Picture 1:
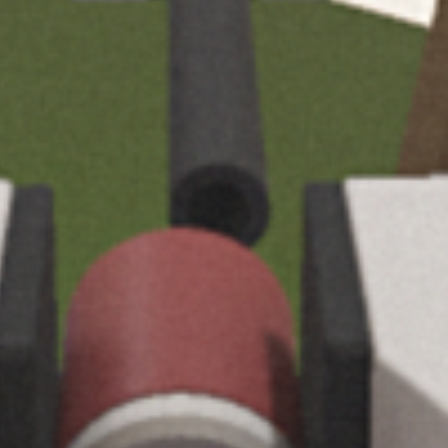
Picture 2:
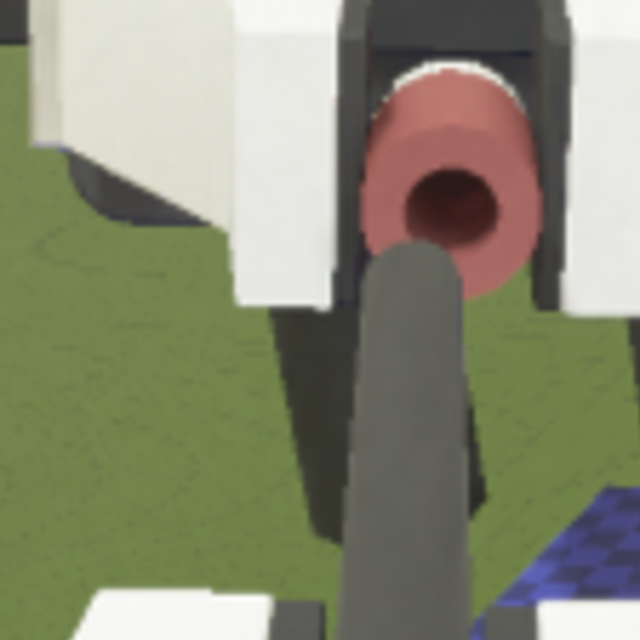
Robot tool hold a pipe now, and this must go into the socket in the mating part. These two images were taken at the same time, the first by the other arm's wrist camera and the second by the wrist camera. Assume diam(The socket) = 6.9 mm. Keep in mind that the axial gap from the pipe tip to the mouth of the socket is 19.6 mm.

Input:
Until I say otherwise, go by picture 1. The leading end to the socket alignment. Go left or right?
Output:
left
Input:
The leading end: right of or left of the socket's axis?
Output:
right
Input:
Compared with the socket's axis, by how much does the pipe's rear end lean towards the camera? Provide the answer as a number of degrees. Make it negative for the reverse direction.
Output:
0.0
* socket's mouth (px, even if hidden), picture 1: [179, 335]
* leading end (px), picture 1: [218, 212]
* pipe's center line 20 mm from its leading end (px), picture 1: [213, 109]
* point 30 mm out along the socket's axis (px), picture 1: [177, 152]
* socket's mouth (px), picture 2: [451, 214]
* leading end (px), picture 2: [413, 287]
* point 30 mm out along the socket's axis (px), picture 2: [453, 327]
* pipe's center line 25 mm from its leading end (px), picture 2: [410, 397]
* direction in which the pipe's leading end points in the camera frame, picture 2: [0.03, -0.41, 0.91]
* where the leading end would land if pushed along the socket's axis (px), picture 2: [415, 216]
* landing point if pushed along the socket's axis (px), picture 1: [225, 339]
